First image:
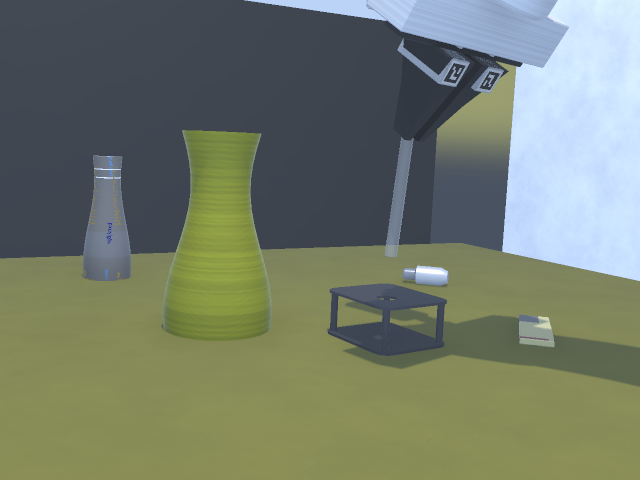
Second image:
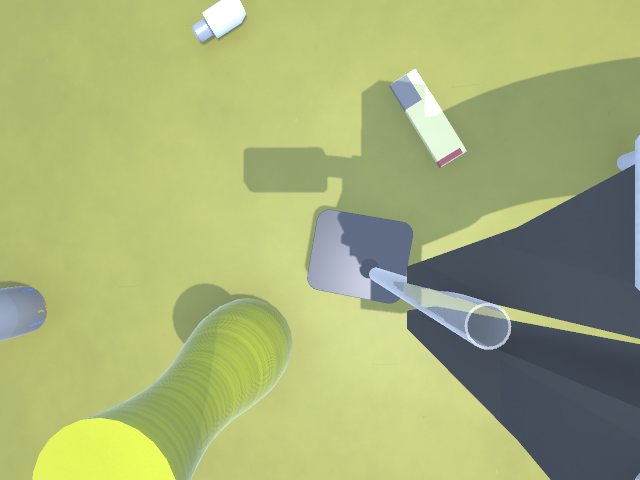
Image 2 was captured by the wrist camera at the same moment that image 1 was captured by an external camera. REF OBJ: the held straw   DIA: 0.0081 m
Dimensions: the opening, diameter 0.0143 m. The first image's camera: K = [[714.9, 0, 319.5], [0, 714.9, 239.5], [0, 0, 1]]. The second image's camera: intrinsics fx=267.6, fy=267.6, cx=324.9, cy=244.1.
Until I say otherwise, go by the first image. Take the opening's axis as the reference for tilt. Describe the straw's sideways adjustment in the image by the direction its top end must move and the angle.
Left, 5°

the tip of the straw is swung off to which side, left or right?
left
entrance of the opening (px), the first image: [386, 297]
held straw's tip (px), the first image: [390, 256]
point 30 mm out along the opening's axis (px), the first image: [389, 254]
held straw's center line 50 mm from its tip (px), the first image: [401, 182]
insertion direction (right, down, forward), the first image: [-0.04, 0.99, 0.13]
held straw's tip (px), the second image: [375, 274]
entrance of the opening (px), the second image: [369, 268]
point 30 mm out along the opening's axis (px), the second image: [373, 274]
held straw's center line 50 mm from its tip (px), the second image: [396, 283]
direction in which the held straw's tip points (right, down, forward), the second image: [0.02, 0.03, 1.00]
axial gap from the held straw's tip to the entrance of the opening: 29.1 mm
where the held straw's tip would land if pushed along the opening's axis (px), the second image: [371, 268]
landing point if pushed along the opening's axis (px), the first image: [388, 298]

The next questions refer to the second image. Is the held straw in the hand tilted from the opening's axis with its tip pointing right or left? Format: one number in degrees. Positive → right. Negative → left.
-4
